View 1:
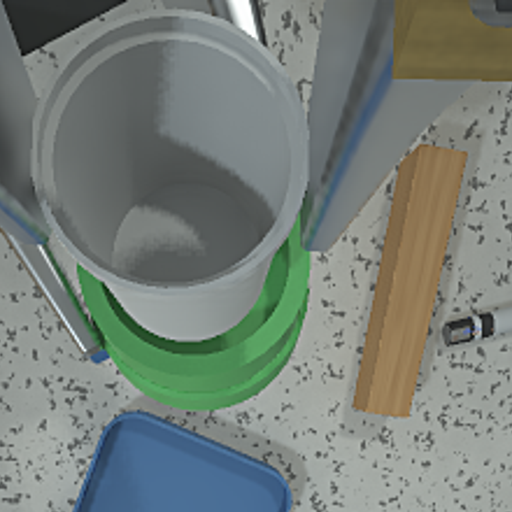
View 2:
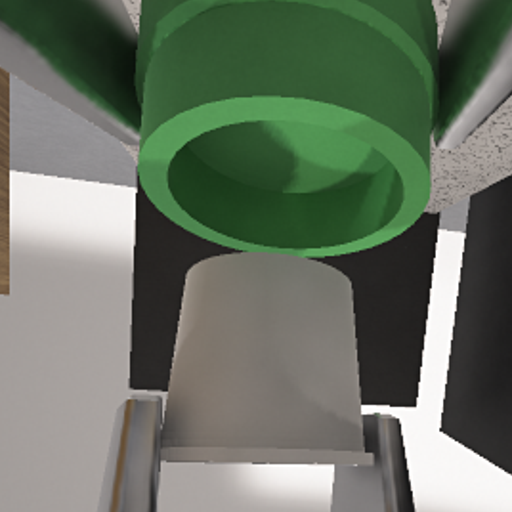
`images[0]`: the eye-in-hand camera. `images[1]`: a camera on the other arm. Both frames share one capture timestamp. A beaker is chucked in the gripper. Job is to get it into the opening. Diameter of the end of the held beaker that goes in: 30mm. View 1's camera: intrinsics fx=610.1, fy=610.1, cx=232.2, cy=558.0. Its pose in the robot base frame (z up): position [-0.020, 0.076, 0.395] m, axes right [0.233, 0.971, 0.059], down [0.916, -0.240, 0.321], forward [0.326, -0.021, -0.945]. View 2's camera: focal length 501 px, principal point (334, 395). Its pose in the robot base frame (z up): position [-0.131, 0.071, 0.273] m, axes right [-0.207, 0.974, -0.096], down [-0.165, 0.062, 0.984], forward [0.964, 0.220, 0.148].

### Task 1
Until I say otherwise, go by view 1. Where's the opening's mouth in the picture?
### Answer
(193, 258)

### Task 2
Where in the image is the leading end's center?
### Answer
(187, 261)

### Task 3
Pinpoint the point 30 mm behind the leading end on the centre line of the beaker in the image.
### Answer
(172, 163)

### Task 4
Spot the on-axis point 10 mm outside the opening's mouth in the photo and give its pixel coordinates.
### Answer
(190, 234)

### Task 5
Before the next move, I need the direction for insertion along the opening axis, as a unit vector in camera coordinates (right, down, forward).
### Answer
[0.00, -0.03, 1.00]

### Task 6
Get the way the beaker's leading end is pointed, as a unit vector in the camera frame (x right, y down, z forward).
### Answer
[0.00, -0.03, 1.00]

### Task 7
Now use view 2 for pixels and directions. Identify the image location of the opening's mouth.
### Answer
(288, 199)

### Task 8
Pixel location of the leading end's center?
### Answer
(270, 286)

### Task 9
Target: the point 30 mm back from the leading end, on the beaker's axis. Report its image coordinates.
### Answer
(264, 449)

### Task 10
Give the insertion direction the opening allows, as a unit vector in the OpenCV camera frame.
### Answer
[0.02, -0.99, 0.14]

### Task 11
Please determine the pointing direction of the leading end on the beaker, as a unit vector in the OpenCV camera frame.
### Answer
[0.02, -0.99, 0.14]

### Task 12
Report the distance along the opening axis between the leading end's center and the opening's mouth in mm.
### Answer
13.9 mm

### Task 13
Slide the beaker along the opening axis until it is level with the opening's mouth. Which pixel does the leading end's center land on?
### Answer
(273, 215)

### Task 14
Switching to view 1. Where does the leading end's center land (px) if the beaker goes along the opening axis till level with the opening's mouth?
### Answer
(192, 291)

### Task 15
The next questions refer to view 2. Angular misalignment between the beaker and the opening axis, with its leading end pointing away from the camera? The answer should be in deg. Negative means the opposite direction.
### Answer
0

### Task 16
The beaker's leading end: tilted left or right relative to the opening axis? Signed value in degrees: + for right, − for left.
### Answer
0

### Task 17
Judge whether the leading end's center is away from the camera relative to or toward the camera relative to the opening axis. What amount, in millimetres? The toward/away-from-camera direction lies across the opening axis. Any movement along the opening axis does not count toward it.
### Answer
Away, 6.4 mm
